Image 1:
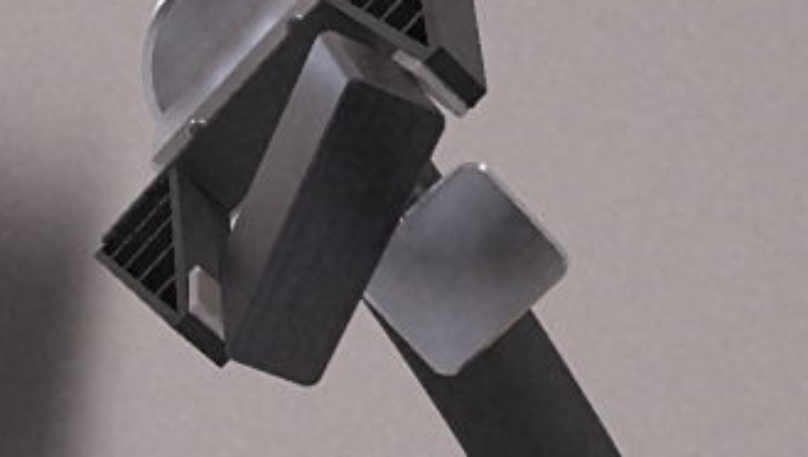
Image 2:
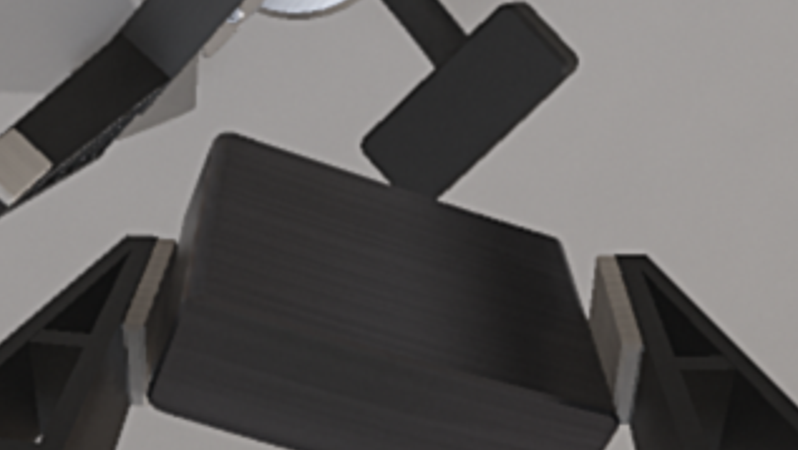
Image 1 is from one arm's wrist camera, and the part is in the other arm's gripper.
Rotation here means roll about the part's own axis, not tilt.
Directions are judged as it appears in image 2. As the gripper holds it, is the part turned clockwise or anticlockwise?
clockwise
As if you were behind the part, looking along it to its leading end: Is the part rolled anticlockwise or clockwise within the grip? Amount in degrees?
clockwise, 20 degrees
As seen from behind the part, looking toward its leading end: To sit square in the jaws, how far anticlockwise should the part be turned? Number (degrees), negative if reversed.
20
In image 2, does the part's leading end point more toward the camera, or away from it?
away
